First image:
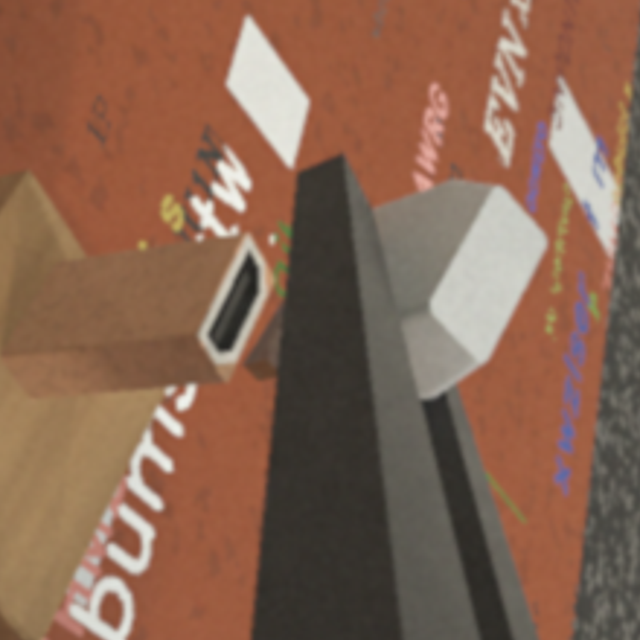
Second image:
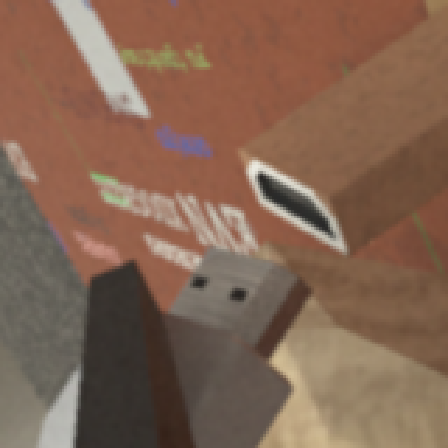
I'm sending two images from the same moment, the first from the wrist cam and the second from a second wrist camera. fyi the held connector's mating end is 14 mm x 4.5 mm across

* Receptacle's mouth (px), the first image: (237, 305)
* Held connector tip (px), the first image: (285, 329)
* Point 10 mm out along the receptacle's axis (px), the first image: (314, 296)
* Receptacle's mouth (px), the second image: (292, 201)
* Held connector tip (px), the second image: (254, 264)
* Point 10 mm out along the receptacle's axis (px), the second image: (214, 255)
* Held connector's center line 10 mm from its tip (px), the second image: (201, 347)
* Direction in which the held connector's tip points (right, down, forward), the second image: [0.54, -0.84, 0.02]
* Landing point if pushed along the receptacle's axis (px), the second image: (320, 218)
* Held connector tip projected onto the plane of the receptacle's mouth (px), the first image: (221, 336)

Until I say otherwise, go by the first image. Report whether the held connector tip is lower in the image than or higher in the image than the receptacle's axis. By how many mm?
Lower, 3.2 mm

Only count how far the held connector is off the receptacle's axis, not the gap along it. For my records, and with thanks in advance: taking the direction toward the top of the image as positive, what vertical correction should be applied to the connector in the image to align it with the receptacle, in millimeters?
+3.2 mm

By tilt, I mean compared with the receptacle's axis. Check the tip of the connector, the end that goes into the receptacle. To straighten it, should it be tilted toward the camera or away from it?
Toward the camera

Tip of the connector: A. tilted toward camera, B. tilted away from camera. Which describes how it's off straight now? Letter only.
B

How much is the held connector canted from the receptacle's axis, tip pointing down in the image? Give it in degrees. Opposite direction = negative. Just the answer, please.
6.1

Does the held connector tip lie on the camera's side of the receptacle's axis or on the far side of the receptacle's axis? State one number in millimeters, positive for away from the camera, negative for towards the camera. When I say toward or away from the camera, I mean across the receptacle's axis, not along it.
-4.1

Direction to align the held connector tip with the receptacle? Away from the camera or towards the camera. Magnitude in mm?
Away, 4.1 mm

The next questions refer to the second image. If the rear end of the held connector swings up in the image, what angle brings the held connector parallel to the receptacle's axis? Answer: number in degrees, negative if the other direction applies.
22.8

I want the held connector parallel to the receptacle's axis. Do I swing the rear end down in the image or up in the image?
Up
